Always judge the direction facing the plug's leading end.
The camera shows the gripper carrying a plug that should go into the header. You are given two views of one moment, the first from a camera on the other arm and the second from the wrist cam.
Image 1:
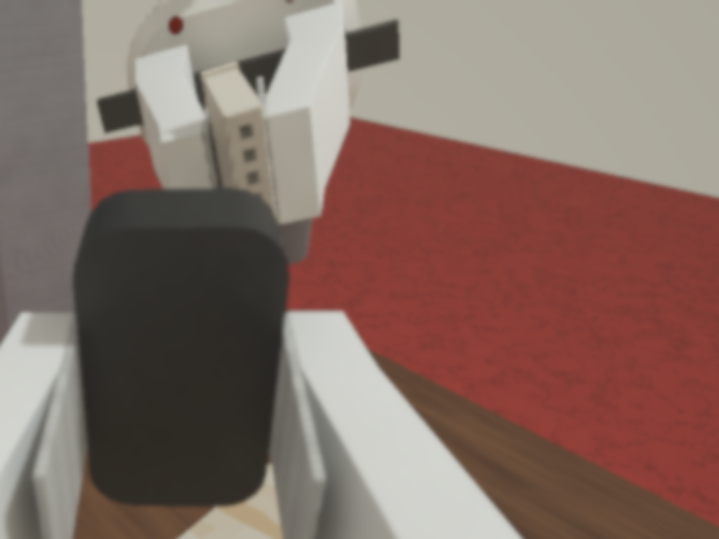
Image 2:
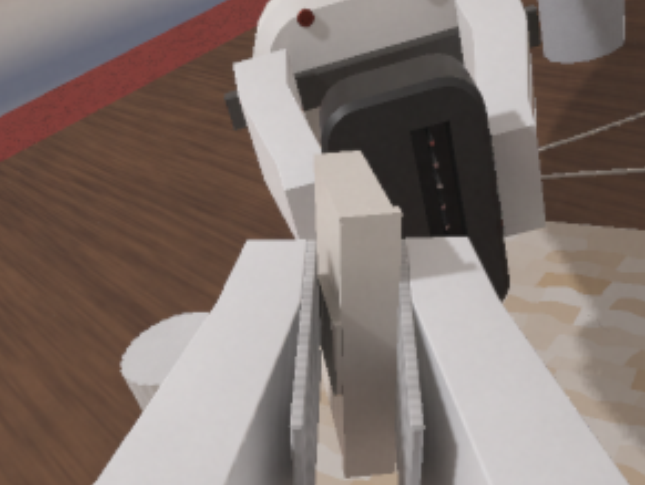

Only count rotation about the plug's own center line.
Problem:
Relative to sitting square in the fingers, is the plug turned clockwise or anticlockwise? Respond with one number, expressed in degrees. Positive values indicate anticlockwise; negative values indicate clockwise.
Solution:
-0.4
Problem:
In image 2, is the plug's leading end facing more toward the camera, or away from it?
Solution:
Away
